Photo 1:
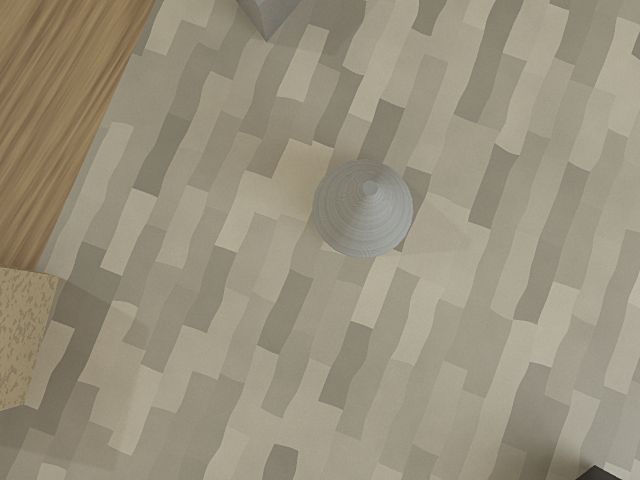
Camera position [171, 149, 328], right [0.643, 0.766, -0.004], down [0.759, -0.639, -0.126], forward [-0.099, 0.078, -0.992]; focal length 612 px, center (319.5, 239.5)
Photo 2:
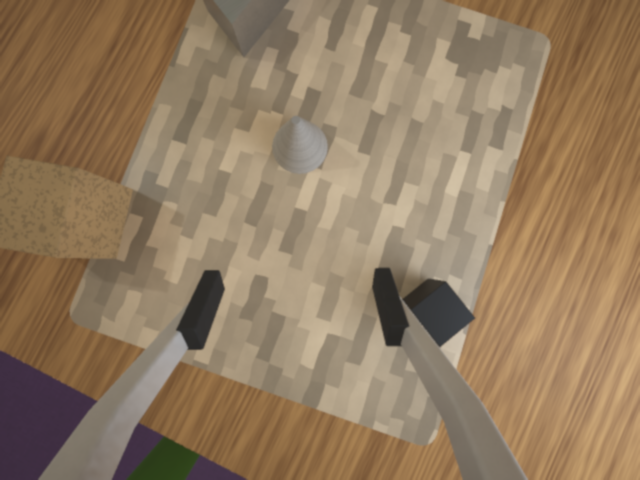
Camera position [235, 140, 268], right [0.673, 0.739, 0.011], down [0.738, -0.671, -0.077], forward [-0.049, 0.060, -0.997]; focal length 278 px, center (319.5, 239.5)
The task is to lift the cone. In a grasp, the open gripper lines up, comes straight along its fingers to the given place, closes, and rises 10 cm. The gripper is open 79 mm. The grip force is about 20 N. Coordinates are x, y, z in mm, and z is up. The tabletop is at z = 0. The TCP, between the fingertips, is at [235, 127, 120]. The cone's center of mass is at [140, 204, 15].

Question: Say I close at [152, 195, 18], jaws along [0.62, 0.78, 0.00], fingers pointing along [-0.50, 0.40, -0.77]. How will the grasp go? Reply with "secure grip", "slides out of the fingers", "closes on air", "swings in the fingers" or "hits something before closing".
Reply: slides out of the fingers
